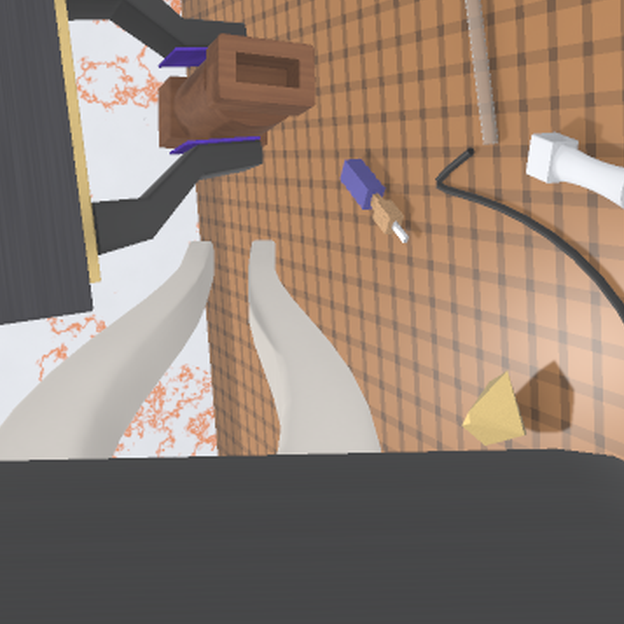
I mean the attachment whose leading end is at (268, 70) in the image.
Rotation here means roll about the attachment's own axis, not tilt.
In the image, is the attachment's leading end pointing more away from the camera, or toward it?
toward

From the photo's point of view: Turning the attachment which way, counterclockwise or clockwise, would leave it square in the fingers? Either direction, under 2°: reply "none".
counterclockwise

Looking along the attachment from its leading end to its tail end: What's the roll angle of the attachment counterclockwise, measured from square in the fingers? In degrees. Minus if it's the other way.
-8

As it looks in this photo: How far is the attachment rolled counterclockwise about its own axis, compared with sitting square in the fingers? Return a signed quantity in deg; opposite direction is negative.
-8

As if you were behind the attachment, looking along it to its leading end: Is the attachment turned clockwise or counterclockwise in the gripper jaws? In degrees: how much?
counterclockwise, 8°
